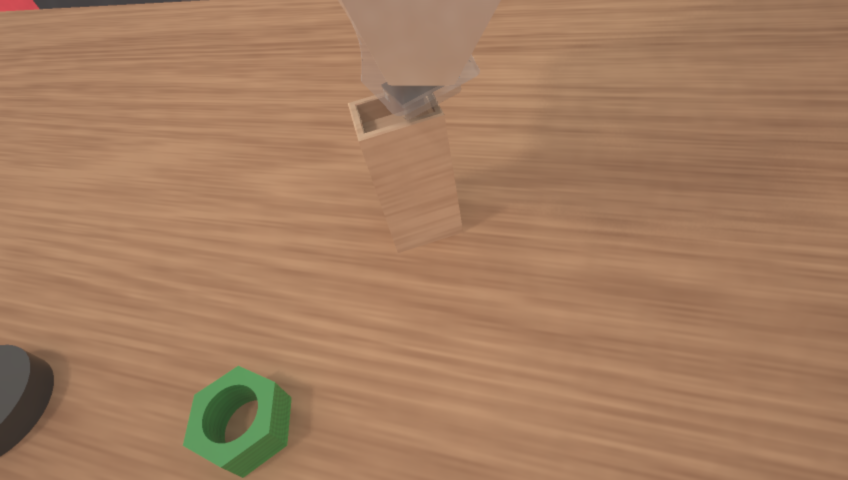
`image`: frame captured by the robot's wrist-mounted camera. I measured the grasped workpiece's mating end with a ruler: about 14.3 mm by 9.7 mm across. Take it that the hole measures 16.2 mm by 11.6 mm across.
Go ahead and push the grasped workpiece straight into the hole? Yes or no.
No. Twist the grasped workpiece 15° clockwise, as seen from its back end. Move the grasped workpiece 7.2 mm left and 2.0 mm away from the camera. Then push it straight in.
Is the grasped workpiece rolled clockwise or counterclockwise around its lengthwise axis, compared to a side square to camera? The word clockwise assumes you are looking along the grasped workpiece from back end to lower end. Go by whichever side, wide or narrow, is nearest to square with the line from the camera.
counterclockwise
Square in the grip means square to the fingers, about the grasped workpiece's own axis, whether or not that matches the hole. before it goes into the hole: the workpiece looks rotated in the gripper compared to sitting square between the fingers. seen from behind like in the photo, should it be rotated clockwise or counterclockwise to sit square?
clockwise
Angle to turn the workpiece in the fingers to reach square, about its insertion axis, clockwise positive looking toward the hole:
+29°
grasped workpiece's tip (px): (423, 96)
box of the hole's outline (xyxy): [356, 84, 433, 132]
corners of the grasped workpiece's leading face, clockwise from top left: (388, 101), (438, 74), (459, 92), (407, 120)
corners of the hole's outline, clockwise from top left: (356, 104), (420, 84), (433, 111), (364, 132)
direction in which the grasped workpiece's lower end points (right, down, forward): [0.19, 0.58, 0.79]
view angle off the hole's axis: 56°
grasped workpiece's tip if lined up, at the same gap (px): (391, 99)
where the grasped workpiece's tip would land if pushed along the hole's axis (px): (425, 105)
